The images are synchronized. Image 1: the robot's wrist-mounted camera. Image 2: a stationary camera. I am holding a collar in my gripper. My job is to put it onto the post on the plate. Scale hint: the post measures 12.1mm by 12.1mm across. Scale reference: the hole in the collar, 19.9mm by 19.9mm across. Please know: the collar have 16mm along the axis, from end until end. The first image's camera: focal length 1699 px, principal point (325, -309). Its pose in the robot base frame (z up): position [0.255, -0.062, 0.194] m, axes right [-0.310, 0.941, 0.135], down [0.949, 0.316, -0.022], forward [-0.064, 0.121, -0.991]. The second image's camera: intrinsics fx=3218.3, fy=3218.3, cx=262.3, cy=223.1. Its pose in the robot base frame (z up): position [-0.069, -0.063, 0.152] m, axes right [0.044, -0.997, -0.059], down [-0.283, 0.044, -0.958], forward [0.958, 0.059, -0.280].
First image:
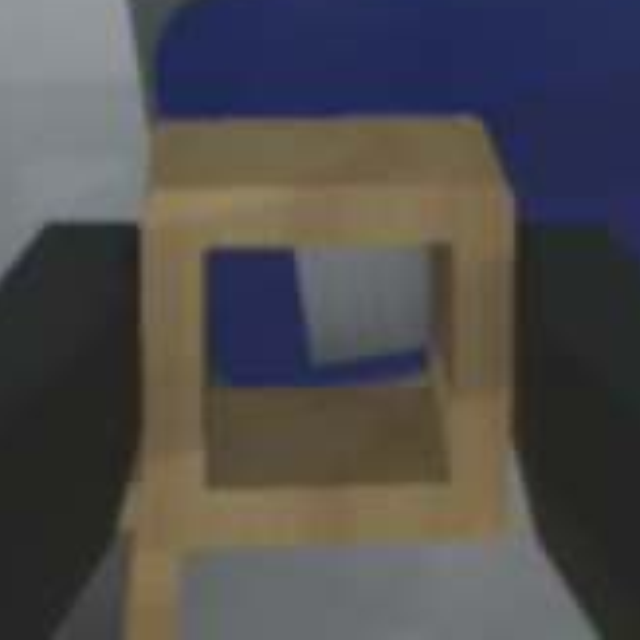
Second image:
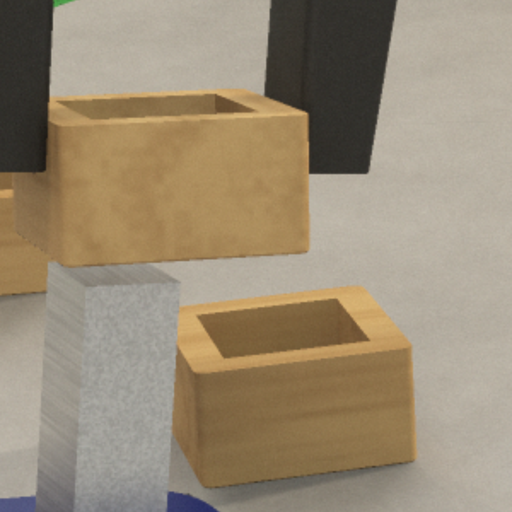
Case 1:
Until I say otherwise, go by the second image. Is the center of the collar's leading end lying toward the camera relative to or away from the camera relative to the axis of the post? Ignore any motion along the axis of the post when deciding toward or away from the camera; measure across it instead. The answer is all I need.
toward

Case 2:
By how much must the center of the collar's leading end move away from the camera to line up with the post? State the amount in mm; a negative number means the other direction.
1.2

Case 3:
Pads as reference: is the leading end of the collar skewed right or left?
right

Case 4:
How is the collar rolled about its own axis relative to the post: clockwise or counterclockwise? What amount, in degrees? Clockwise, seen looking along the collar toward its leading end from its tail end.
clockwise, 9°

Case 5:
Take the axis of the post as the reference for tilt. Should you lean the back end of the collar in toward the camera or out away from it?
toward

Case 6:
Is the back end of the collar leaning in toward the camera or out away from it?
away

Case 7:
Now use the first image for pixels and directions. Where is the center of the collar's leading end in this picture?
(317, 278)

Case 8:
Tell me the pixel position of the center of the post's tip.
(368, 289)

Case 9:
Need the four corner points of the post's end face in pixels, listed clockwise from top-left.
(292, 234), (422, 212), (444, 343), (313, 365)

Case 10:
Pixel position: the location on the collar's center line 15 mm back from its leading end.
(327, 360)

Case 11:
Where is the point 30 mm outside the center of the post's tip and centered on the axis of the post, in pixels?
(378, 431)

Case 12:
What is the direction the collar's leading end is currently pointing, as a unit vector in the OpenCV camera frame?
[-0.06, -0.09, 0.99]

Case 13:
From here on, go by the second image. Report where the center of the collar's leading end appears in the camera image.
(158, 241)

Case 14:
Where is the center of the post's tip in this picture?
(113, 271)

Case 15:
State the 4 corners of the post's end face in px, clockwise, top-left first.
(48, 261), (140, 257), (180, 282), (86, 286)

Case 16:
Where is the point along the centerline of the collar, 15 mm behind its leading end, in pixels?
(155, 116)

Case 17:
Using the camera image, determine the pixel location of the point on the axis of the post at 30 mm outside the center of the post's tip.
(127, 23)

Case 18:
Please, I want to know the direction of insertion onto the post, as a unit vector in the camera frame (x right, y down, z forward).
[-0.07, 0.97, 0.22]

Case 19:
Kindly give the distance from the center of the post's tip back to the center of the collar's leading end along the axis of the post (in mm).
4.3 mm

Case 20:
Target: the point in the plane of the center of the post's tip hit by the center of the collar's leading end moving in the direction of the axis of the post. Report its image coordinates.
(156, 276)

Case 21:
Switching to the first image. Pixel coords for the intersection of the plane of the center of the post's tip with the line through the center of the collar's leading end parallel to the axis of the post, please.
(318, 262)

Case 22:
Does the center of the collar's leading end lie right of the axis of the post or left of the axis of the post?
left

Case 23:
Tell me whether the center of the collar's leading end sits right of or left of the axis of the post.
left
